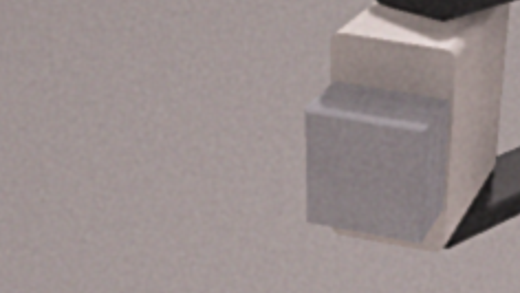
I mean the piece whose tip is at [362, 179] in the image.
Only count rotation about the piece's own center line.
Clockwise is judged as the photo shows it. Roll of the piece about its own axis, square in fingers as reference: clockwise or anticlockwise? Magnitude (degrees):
Clockwise, 4°

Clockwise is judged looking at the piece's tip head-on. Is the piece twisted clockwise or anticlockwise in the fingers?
Clockwise
